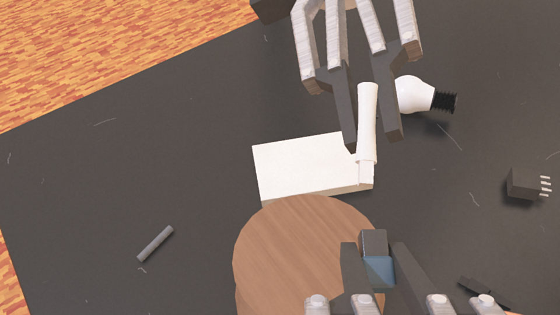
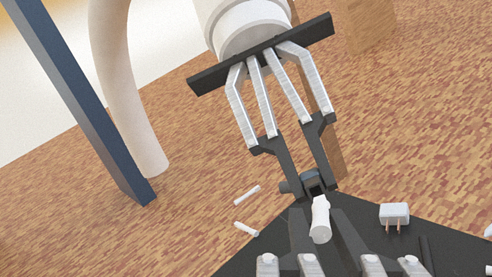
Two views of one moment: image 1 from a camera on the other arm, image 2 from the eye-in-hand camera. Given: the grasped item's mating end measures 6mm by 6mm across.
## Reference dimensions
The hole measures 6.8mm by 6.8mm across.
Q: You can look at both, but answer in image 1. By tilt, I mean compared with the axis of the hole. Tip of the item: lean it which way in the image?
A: Right
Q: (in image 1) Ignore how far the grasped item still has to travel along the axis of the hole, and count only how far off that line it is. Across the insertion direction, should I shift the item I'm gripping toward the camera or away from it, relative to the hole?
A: I should shift it away from the camera.
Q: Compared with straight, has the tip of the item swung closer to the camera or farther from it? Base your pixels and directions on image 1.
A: farther
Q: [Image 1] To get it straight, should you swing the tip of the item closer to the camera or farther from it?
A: closer
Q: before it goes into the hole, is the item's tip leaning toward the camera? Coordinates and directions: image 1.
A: no
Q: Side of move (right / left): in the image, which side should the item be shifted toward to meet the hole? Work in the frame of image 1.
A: Right
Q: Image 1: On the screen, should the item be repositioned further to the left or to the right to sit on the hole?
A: It should be repositioned further to the right.
